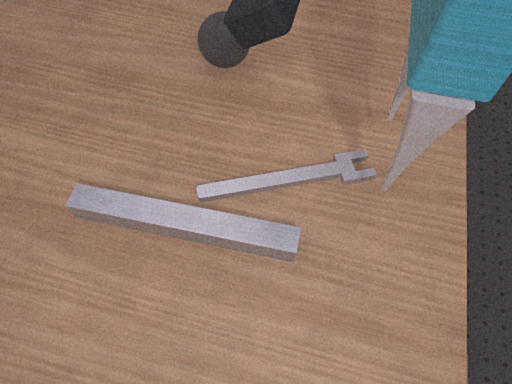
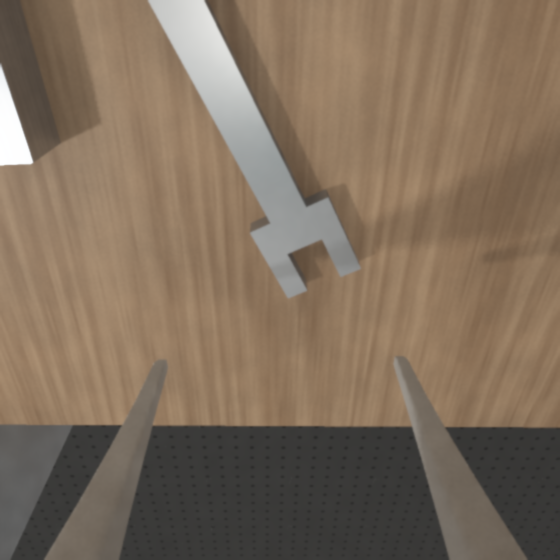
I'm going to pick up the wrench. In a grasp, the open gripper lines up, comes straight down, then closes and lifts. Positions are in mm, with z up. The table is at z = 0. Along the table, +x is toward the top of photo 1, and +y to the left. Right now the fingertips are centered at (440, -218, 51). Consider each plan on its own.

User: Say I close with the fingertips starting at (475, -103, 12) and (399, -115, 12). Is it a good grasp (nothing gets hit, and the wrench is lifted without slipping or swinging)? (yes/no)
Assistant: no

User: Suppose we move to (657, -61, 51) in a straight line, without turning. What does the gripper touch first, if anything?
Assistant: The ball

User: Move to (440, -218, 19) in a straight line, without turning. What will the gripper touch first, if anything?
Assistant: Nothing

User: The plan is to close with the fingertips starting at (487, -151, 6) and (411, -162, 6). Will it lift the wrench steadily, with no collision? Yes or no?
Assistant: Yes

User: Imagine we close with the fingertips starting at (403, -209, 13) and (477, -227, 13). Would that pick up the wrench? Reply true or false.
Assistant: false

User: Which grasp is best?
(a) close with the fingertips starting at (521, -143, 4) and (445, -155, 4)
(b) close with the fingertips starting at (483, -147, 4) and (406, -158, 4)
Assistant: (b)
